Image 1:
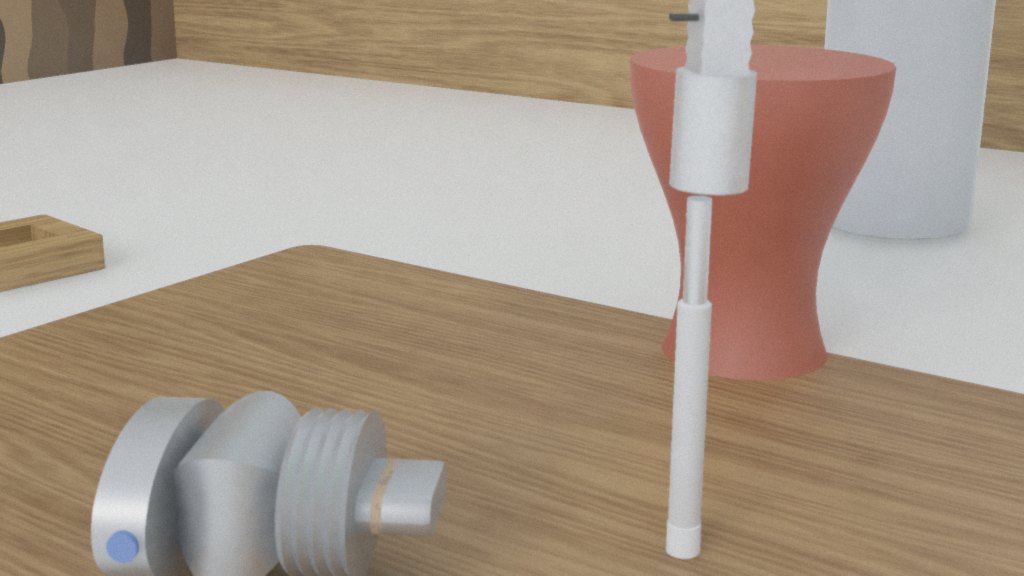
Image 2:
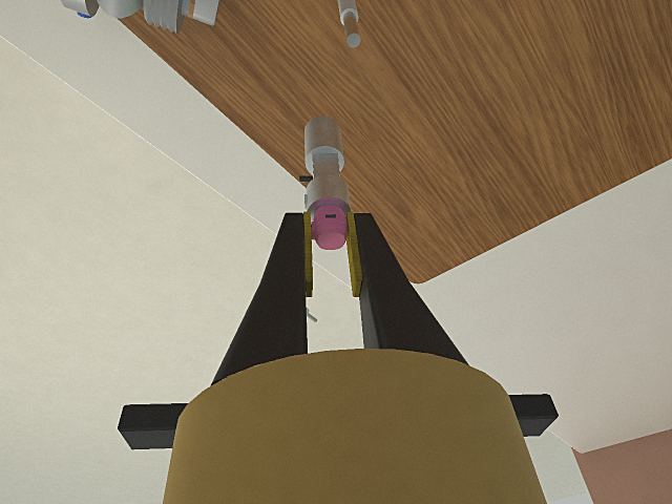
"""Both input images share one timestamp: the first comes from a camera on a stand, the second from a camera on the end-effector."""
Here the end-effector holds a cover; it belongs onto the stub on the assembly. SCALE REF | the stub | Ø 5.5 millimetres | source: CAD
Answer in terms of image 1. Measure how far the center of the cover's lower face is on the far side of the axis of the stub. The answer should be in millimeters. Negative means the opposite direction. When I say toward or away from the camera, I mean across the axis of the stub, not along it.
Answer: -36
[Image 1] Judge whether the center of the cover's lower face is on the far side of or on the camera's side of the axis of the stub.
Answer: camera's side
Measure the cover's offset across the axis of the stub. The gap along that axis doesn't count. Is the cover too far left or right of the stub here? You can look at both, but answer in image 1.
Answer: right
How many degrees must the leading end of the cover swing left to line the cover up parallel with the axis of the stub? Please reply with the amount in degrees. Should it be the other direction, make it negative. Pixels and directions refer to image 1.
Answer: -1
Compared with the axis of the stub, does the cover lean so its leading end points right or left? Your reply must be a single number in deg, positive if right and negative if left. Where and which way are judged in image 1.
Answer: -1
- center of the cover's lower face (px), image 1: (708, 186)
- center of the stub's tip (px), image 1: (699, 198)
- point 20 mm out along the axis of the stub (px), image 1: (703, 109)
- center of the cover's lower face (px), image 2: (322, 131)
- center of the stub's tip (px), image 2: (353, 40)
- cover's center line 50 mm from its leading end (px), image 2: (328, 208)
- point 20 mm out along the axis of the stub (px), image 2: (357, 62)
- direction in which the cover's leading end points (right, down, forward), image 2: [-0.06, -0.72, 0.69]
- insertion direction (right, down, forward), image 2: [-0.03, -0.72, 0.70]
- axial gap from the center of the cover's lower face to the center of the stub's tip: 11 mm
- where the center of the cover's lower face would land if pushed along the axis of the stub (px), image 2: (321, 118)
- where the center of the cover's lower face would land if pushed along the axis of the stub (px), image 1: (705, 240)
